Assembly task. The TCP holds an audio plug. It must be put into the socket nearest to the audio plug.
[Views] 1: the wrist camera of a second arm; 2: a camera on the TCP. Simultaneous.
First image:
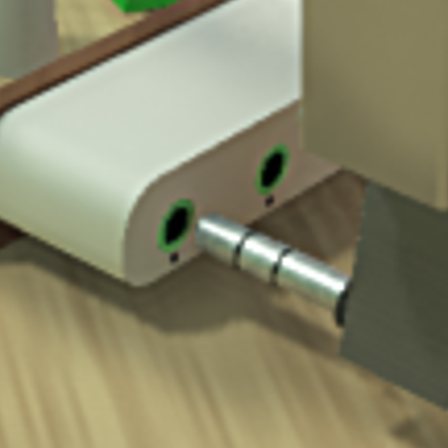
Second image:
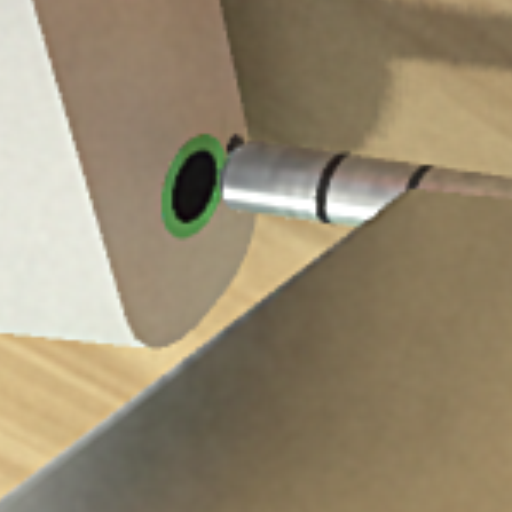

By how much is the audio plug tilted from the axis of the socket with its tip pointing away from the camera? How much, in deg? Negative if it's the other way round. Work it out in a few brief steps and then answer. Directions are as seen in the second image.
If it were straight, the audio plug would be seen about 62° from end-on
It's seen about 62° from end-on
Its rear end leans 62 - 62 = 0°
Final answer: 0
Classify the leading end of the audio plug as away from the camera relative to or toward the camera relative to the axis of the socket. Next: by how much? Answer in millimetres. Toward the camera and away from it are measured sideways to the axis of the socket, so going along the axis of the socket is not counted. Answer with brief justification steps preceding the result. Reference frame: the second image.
The second image: tip at (234, 173), socket at (194, 185)
The first image: tip at (202, 229), socket at (176, 225)
Let g be the gap along the axis, d the offset away from the second image's camera, and s the offset downward in the second image
s ≈ -1.5 mm
In the second image it looks 2.7 mm out along the axis: 0.87 g + 0.49 d = 2.7
In the first image it looks -1.3 mm across the axis (down is positive): 1.0 d - 0.09 s = -1.3
Solving: g = 3.9 mm, d = -1.4 mm
Final answer: toward, 1.4 mm
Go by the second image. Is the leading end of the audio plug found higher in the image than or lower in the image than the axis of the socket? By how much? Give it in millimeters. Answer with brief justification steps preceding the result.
Tip at (234, 173), socket at (194, 185)
Gap along the axis ≈ 3.9 mm
Pushed straight in, it lands at (189, 168)
Its miss has a component of 16.9 px up in the image
Scale that way ≈ 11.41 px/mm
Offset = 16.9 / 11.41 = 1.5 mm
Final answer: higher, 1.5 mm
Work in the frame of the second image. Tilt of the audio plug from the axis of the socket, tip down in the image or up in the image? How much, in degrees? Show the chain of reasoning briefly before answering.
Tip at (234, 173)
10 mm back along its center line: (345, 189)
If it were straight, that would be at (346, 185)
The difference has a component of 3.7 px down in the image
At about 11.35 px/mm, that's 3.7 / 11.35 = 0.3 mm
Its rear end leans asin(0.3 / 10) = 2° that way, so its tip points up in the image
Final answer: up, 2°
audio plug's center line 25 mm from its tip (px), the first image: (327, 287)
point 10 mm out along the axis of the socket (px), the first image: (224, 248)
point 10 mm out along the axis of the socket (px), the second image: (306, 198)
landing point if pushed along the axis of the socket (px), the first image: (184, 220)
